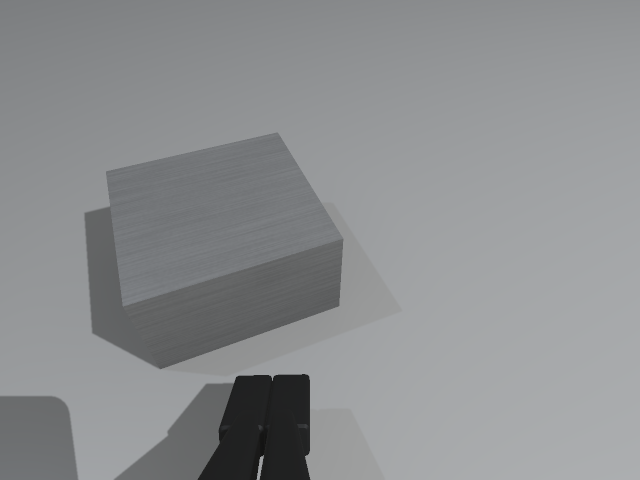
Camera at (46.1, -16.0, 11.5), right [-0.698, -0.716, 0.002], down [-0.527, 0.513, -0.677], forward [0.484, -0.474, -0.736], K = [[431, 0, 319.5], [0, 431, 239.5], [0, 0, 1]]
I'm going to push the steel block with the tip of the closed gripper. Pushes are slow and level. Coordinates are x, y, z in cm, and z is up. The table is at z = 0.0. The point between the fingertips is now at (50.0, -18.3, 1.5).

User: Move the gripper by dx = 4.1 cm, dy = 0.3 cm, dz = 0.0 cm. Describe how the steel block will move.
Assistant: It slides, and turns clockwise by about 25° (seen from above).
